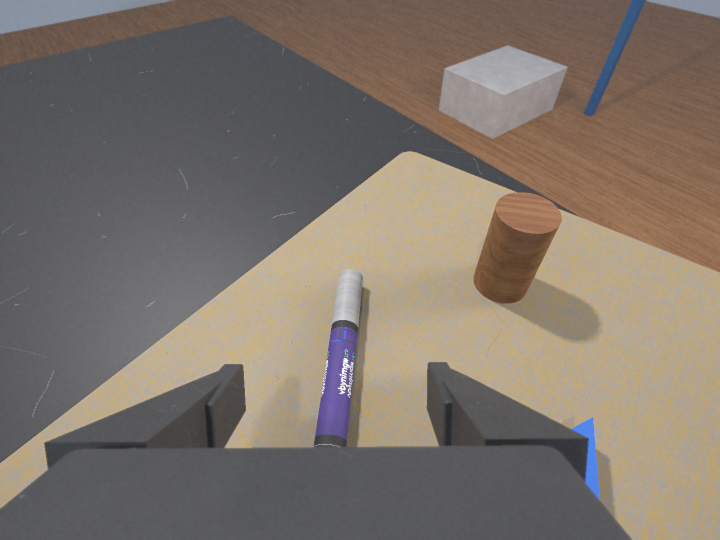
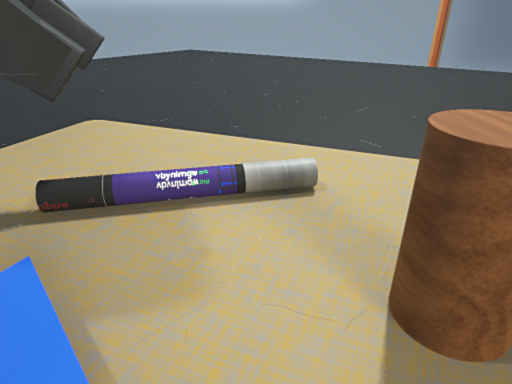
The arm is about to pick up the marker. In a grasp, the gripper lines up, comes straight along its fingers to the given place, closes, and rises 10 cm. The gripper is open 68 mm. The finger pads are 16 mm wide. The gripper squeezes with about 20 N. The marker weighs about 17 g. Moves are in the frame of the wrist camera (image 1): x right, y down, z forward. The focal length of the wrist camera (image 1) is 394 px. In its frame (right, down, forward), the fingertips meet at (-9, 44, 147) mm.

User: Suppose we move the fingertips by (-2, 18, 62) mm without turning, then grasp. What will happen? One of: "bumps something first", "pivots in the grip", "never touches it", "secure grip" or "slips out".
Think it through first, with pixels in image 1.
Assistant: Open fingertips: (275, 386) and (403, 385)
Their height above the table: 12 mm
Way in: clear.
The fingers overlap it by 16 mm from their tips.
Width at the pads: 15 mm
Once gripped, the pads press on it head-on.
Weight: about 17 g
Center of mass: (339, 372)
The pads can hold that.
Answer: secure grip
